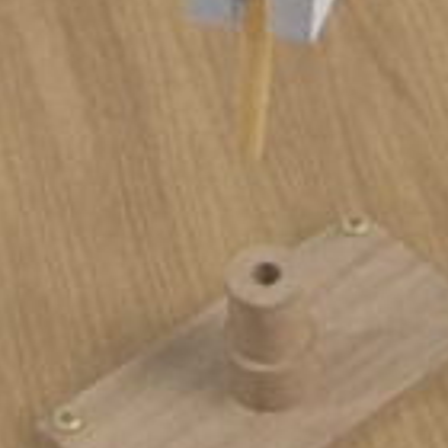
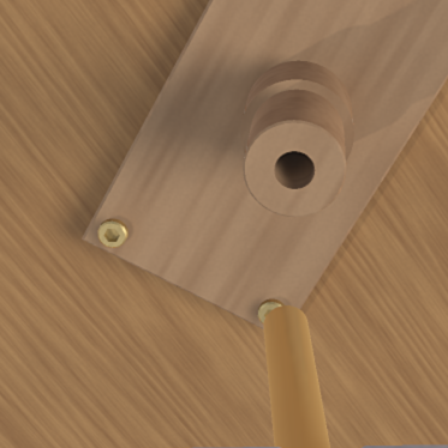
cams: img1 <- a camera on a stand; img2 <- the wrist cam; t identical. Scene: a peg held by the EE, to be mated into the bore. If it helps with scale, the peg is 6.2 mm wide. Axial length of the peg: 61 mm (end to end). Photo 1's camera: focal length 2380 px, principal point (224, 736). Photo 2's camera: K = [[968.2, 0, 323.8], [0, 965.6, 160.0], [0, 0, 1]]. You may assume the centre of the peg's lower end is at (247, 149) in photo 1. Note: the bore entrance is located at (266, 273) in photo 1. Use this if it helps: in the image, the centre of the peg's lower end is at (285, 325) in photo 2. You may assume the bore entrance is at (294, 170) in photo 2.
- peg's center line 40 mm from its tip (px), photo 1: (259, 2)
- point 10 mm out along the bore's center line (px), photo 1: (264, 242)
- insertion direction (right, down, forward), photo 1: [0.05, 0.53, 0.85]
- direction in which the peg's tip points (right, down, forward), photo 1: [-0.05, 0.51, 0.86]
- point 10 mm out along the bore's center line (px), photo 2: (293, 190)
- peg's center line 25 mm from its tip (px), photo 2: (300, 433)
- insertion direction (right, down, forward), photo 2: [0.00, -0.34, 0.94]
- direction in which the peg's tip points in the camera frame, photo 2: [-0.10, -0.34, 0.94]
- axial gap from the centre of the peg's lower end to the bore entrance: 44.0 mm
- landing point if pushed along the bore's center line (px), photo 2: (294, 203)
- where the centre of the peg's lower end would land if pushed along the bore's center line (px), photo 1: (256, 294)
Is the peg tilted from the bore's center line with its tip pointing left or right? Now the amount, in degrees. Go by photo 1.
left, 6 degrees
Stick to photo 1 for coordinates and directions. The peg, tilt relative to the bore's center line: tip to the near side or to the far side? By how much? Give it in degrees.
far side, 2 degrees
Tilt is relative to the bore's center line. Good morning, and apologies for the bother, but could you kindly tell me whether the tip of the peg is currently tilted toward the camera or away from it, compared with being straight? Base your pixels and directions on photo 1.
Away
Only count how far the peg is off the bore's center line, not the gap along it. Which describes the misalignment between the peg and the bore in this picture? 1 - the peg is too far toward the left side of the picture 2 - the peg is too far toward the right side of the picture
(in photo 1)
1
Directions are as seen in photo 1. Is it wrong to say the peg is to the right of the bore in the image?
Yes
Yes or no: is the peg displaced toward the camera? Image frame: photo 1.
Yes
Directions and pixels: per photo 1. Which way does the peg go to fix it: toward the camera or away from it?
Away from the camera, 6.0 mm.
